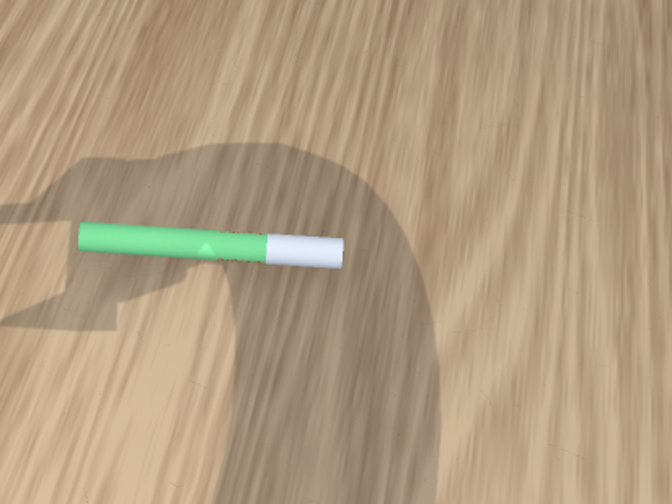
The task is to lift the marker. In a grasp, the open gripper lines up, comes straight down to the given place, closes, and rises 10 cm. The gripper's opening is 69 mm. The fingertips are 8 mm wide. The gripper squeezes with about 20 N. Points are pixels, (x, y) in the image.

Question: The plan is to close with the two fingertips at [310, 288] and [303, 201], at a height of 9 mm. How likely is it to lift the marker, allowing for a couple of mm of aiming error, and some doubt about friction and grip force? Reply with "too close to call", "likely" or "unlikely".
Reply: too close to call
